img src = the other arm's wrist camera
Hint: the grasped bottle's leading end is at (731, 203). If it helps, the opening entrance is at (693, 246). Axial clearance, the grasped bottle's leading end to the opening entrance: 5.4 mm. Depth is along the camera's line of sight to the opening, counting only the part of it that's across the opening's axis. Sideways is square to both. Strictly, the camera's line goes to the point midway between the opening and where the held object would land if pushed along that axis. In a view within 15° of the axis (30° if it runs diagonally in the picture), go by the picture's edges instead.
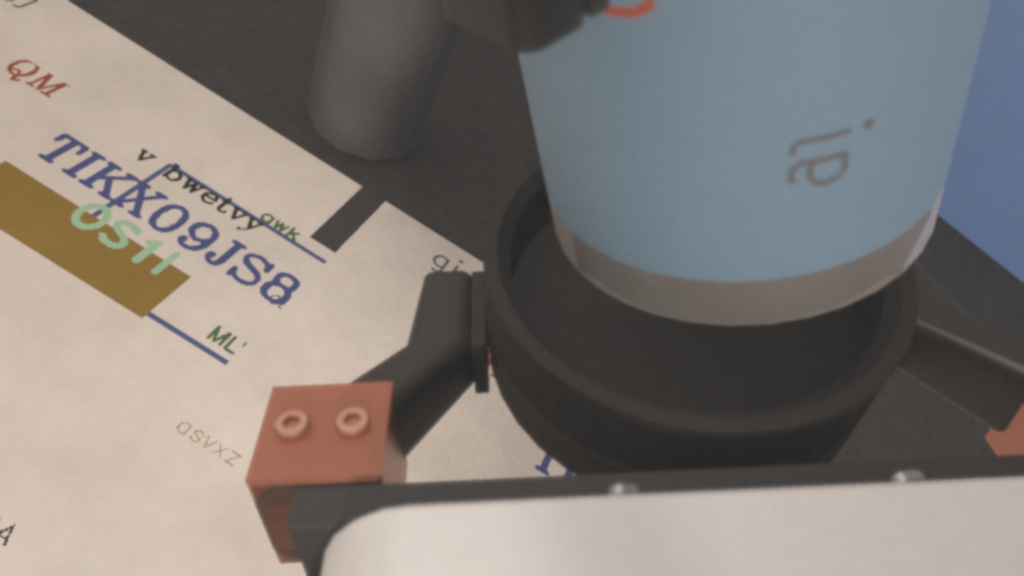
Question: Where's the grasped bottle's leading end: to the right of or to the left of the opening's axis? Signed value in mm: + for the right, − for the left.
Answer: 3.9
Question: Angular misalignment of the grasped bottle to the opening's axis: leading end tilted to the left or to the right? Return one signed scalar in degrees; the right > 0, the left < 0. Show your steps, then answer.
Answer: Leading end at (731, 203)
30 mm back along its center line: (732, 16)
If it were straight, that would be at (783, 21)
The difference has a component of 51.1 px to the left
At about 8.22 px/mm, that's 51.1 / 8.22 = 6.2 mm
Its back end leans asin(6.2 / 30) = 12° that way, so its leading end points to the right
So: 12
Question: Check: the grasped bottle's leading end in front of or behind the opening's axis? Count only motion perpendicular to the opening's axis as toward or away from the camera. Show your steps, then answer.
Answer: Leading end at (731, 203), opening at (693, 246)
Gap along the axis ≈ 5.4 mm
Pushed straight in, it lands at (724, 228)
Its miss has a component of 25.2 px away from the viewer
Scale that way ≈ 4.33 px/mm
Offset = 25.2 / 4.33 = 5.8 mm
So: behind
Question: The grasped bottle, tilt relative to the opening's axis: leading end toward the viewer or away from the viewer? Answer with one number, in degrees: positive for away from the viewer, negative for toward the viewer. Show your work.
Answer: If it were straight, the grasped bottle would be seen about 50° from end-on
It's seen about 52° from end-on
Its back end leans 52 - 50 = 2° away from the viewer, so its leading end points toward the viewer
So: -2
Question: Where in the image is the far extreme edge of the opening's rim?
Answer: (723, 140)
